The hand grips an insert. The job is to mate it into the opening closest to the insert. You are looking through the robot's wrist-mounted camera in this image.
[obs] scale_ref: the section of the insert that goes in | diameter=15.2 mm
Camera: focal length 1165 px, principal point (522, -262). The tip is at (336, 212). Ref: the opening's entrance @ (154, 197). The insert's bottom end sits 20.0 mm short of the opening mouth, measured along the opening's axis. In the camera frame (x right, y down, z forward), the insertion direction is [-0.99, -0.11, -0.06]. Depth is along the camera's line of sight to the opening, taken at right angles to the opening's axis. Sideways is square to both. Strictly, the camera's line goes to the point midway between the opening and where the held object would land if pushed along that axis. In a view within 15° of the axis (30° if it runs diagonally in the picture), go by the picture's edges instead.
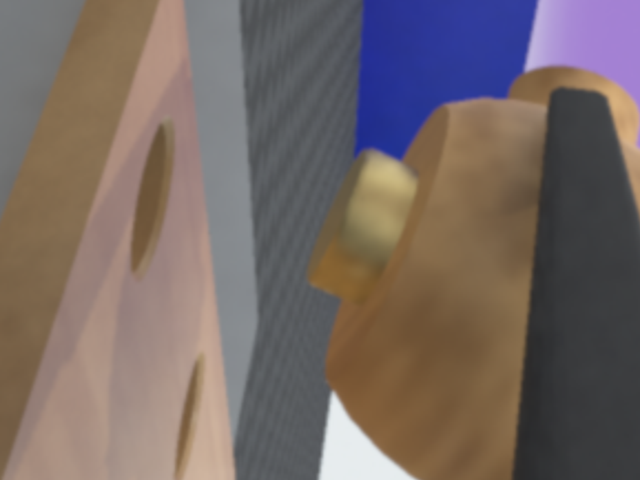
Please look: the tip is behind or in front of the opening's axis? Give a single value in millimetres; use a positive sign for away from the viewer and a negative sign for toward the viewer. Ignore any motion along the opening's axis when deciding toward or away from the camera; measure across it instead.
0.0
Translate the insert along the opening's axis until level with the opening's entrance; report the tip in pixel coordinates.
(154, 196)
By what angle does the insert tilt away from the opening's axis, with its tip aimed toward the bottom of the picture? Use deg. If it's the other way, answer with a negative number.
-18
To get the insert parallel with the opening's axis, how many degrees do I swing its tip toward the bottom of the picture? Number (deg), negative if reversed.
18
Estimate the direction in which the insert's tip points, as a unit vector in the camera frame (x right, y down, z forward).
[-0.89, -0.45, -0.09]
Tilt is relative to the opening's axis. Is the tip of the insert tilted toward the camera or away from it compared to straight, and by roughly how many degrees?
Toward the camera, 10°
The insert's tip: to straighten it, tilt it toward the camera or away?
Away, by 10°.
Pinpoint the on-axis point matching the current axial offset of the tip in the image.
(336, 212)
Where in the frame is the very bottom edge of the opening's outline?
(139, 274)
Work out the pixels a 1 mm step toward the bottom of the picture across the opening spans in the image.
9.9
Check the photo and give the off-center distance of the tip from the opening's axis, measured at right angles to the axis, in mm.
0.0
